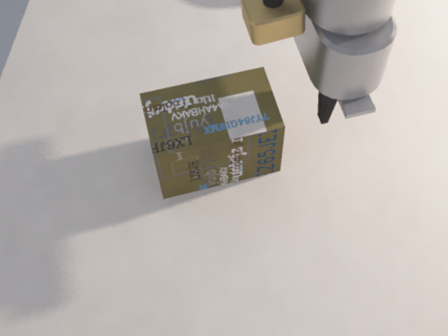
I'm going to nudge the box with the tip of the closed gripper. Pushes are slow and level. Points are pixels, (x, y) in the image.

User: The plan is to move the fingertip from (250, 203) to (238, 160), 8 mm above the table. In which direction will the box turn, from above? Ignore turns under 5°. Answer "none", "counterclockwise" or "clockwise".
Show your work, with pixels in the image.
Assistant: In the image, it goes mostly up.
The center of mass is at (212, 133). Projected to the push's height, it's at (214, 151).
The push's line passes right of the center of mass.
Pushing up, right of the center of mass, turns it counterclockwise.
Answer: counterclockwise
